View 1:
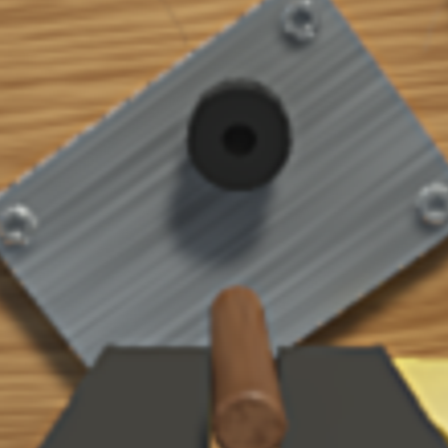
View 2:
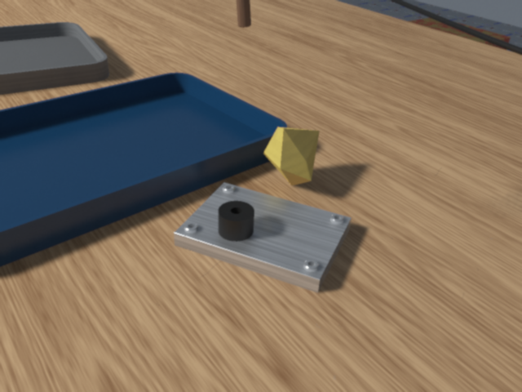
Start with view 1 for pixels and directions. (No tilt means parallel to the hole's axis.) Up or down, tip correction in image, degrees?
Up 5.1°
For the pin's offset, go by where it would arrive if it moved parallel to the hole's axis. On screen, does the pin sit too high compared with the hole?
No
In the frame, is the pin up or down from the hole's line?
It's down from the line in the frame.
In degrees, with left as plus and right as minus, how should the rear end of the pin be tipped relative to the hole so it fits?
+1.7°
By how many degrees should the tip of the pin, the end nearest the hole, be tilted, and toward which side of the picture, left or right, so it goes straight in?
1.7° to the right
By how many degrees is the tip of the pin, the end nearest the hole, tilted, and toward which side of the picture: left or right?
1.7° to the left
